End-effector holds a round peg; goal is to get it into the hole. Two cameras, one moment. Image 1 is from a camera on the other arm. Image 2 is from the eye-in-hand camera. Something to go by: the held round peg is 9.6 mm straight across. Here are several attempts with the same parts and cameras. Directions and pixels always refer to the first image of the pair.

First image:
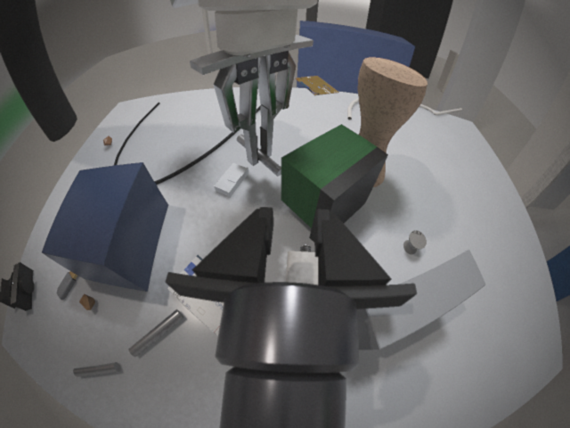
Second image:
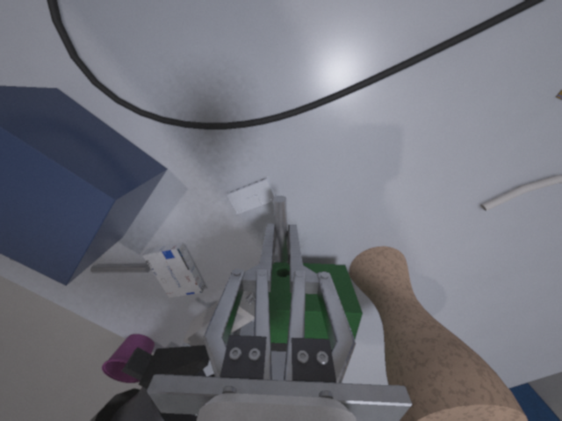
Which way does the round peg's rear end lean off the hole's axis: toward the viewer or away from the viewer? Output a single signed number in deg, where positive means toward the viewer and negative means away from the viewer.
8
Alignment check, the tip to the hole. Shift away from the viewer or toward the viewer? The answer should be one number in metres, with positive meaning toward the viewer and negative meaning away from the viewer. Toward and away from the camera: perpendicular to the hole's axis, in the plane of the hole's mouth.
-0.001
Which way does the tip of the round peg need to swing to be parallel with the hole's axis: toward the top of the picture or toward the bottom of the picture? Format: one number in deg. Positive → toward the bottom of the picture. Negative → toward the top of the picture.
-1
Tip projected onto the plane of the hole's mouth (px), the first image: (292, 182)

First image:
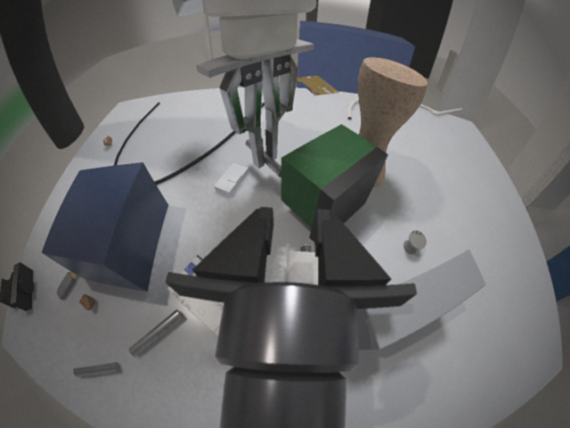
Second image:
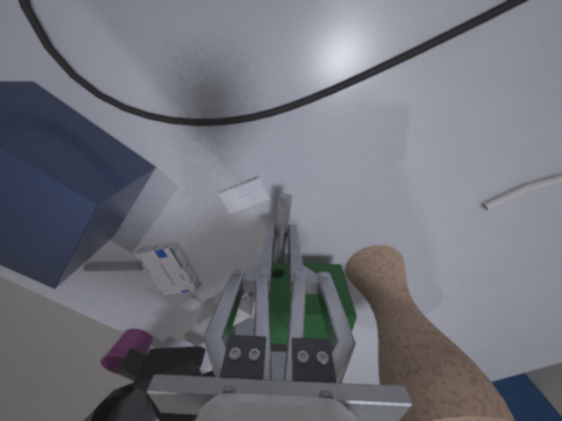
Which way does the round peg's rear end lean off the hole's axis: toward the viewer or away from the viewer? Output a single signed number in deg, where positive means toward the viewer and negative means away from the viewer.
-4
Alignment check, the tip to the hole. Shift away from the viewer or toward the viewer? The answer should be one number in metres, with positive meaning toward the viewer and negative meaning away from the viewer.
-0.001
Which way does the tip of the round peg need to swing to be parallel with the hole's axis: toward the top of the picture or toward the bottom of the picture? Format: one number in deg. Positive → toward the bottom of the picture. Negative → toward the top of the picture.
-3
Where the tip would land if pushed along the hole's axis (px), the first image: (293, 182)

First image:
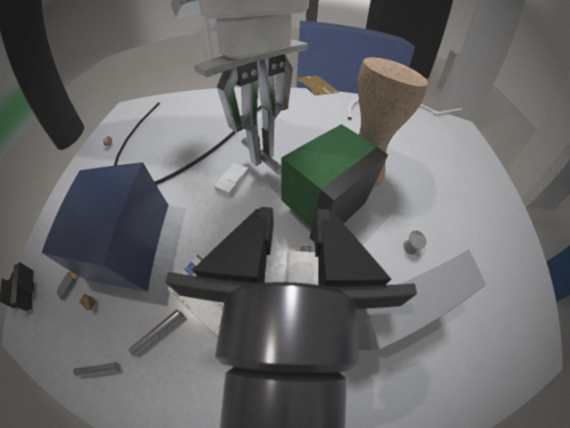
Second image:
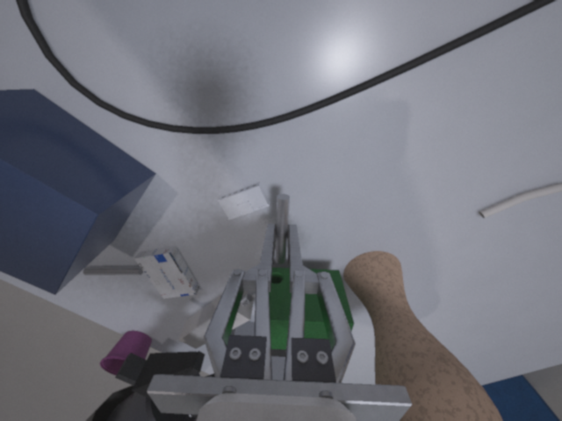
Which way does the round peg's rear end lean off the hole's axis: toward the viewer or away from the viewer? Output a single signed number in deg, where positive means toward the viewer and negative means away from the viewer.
0
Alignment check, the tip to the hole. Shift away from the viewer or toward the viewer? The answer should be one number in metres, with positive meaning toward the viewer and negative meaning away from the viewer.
0.003
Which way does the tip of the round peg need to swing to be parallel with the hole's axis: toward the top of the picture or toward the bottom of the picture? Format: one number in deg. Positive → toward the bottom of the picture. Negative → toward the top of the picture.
0
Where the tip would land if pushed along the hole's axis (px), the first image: (295, 182)
